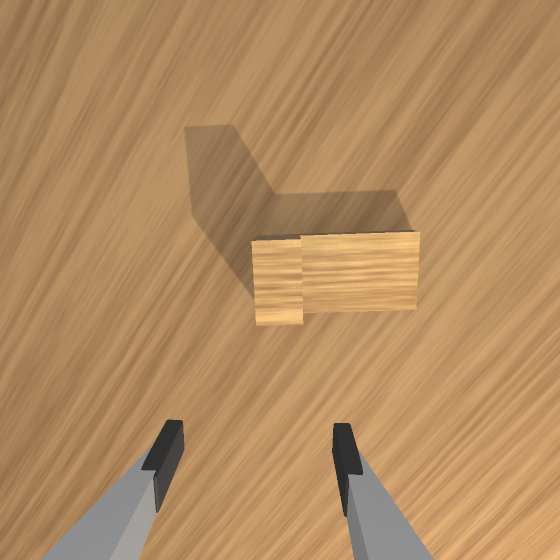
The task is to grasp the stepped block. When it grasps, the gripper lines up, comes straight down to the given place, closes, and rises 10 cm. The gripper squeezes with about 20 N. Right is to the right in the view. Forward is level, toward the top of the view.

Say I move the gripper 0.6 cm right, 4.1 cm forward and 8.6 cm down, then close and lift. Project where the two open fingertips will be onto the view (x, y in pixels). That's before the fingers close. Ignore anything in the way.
(229, 288) and (326, 290)

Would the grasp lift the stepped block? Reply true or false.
true

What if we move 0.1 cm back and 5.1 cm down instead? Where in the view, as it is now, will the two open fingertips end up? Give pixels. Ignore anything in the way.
(210, 375) and (320, 377)

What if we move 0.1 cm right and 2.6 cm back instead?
(191, 487) and (333, 490)
